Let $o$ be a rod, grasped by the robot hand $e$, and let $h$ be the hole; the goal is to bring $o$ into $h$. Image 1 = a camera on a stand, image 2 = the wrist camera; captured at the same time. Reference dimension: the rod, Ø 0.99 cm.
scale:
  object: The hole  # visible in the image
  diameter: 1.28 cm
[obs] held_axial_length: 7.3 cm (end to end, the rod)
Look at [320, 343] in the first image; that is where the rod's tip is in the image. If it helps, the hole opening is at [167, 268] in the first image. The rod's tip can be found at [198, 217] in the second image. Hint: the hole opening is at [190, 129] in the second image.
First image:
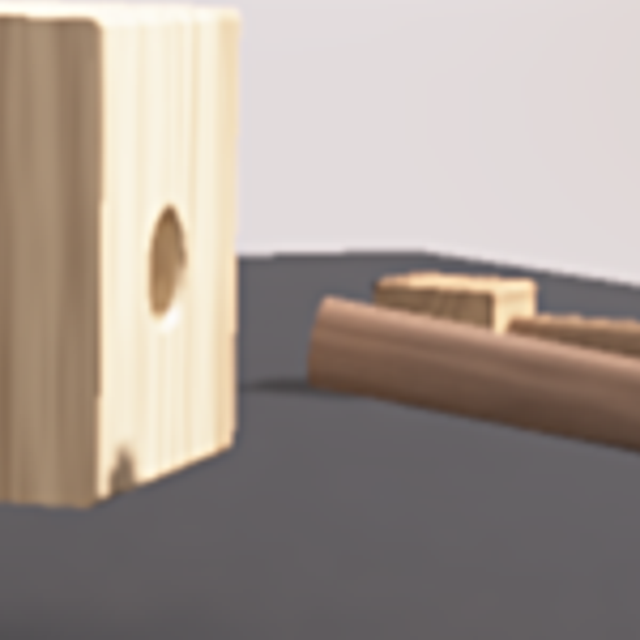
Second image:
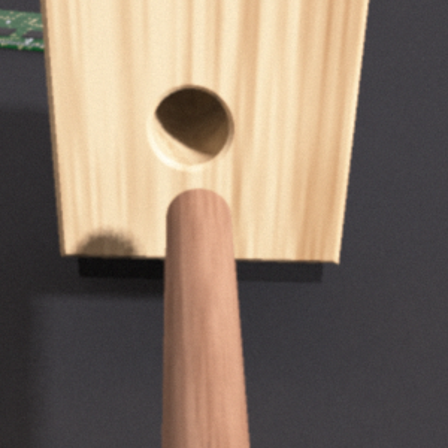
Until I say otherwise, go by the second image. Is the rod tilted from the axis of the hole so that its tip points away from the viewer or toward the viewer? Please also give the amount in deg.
toward, 8 degrees
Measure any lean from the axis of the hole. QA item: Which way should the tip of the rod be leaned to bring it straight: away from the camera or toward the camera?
The tip should be leaned 8° away from the camera.
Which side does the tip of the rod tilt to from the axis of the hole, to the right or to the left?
left
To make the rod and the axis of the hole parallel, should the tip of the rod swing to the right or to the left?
right
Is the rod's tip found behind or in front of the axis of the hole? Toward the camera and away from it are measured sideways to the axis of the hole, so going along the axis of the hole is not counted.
behind
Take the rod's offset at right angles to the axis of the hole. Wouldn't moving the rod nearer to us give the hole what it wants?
Yes
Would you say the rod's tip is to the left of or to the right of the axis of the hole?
right
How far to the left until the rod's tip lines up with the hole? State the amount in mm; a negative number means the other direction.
2.0
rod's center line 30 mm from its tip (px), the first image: [578, 395]
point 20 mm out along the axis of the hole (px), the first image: [337, 277]
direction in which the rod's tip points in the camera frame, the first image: [-0.95, -0.23, 0.20]
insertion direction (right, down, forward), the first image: [-0.96, -0.11, 0.27]
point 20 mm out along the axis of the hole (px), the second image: [187, 175]
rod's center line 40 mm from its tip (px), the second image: [204, 395]
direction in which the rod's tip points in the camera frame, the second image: [-0.04, -0.69, 0.72]
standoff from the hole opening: 17.7 mm
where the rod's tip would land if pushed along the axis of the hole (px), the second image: [200, 173]
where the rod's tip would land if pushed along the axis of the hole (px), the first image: [170, 334]
